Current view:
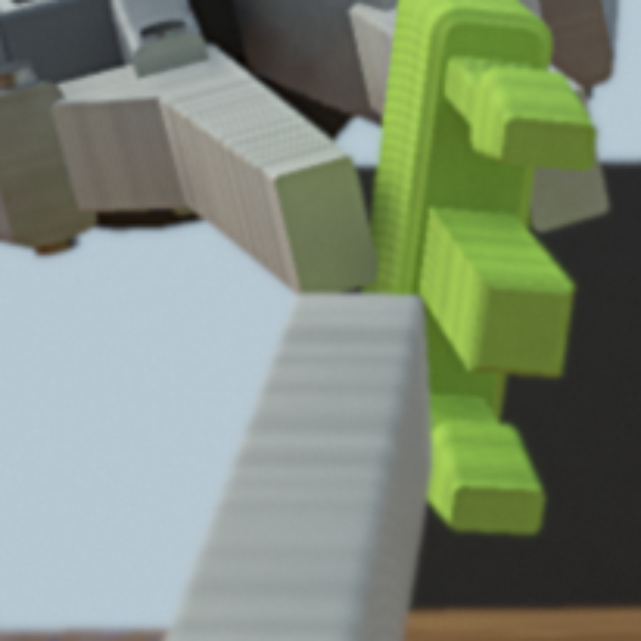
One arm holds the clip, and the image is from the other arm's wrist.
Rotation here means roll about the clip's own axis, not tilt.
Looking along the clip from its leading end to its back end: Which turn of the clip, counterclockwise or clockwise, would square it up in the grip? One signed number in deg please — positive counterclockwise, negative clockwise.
20
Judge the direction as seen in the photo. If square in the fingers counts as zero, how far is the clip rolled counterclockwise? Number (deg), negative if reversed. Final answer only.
-20
